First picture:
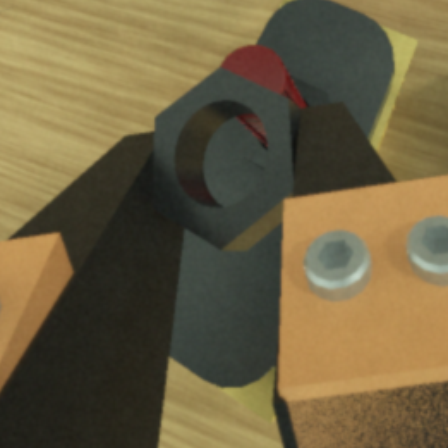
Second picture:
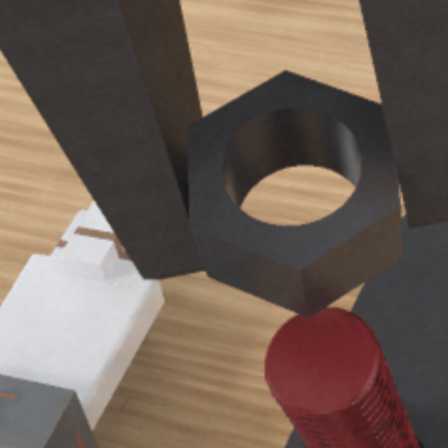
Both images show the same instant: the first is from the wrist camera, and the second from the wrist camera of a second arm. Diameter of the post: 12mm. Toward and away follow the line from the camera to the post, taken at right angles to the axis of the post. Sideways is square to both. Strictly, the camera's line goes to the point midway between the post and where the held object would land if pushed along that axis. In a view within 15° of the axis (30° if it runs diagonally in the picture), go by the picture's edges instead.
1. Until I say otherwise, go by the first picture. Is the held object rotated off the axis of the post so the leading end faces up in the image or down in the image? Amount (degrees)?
up, 1 degree
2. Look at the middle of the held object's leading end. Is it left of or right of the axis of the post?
right
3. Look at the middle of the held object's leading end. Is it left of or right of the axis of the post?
right
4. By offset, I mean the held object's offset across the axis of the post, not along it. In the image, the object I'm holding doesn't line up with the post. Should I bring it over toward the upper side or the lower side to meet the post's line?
upper
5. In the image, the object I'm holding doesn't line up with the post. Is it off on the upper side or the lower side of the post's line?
lower
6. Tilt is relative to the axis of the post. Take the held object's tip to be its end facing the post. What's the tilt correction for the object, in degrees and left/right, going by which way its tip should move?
7° left
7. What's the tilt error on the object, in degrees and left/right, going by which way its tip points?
7° right
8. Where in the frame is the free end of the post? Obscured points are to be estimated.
(249,79)
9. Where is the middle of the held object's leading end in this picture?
(245,161)
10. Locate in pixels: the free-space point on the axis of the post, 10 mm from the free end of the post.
(236,62)
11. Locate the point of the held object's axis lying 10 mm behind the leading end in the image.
(220,151)
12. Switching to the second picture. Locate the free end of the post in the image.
(320,357)
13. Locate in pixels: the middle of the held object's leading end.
(302,220)
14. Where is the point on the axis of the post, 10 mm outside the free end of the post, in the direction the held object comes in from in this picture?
(299,316)
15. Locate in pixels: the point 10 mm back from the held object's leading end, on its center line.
(292,165)
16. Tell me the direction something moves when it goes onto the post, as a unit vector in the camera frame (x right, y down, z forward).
[0.13, 0.47, 0.87]
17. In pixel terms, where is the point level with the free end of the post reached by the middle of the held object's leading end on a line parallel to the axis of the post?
(312,243)
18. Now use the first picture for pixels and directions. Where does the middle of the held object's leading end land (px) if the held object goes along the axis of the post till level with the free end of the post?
(252,165)
